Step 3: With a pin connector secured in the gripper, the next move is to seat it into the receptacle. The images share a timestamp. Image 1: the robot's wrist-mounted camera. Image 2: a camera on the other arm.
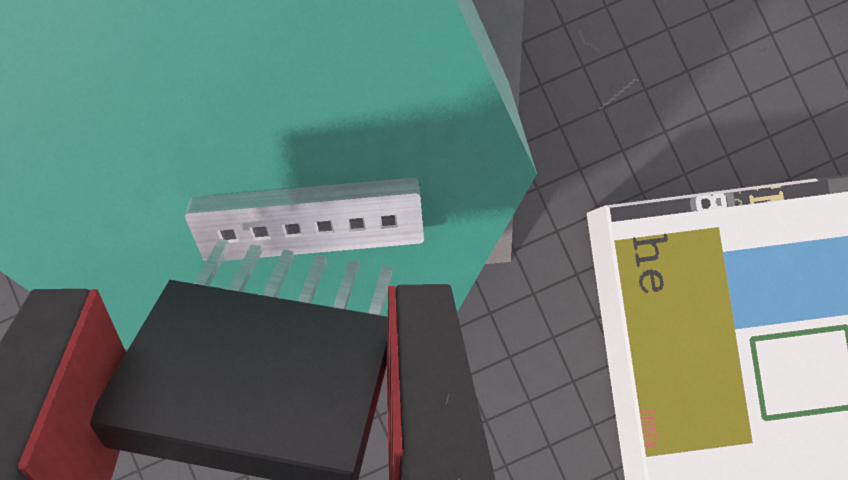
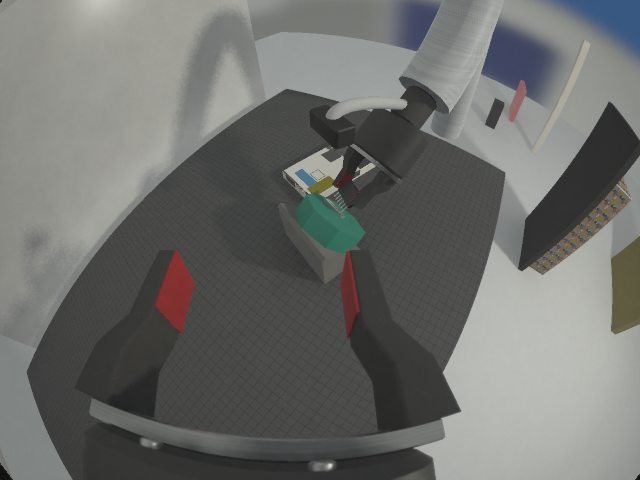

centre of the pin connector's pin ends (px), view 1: (305, 256)
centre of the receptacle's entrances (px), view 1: (308, 229)
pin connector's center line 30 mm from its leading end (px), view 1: (229, 438)
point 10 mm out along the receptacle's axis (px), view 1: (303, 275)
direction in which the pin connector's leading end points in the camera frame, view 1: [0.17, -0.70, 0.69]
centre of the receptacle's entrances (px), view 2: (335, 207)
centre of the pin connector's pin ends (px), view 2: (338, 203)
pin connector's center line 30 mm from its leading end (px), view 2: (354, 189)
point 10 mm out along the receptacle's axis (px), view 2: (339, 201)
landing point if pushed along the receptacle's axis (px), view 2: (335, 207)
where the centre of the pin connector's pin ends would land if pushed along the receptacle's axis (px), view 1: (307, 229)
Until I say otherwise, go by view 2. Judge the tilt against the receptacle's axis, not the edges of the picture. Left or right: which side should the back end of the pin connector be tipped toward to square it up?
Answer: Left
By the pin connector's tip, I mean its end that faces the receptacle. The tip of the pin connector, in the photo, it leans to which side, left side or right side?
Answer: left
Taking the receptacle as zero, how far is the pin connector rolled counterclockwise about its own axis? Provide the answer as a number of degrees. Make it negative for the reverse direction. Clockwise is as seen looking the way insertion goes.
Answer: -7
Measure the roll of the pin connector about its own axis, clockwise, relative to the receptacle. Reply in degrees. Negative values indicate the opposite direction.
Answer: 7
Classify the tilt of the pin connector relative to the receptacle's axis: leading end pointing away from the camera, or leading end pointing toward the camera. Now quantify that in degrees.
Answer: away, 6 degrees
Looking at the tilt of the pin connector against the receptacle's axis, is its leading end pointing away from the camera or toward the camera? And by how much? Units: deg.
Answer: away, 6 degrees
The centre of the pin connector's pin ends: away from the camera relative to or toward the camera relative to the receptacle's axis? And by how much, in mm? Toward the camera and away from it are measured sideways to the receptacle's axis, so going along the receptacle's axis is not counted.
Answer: toward, 0.1 mm
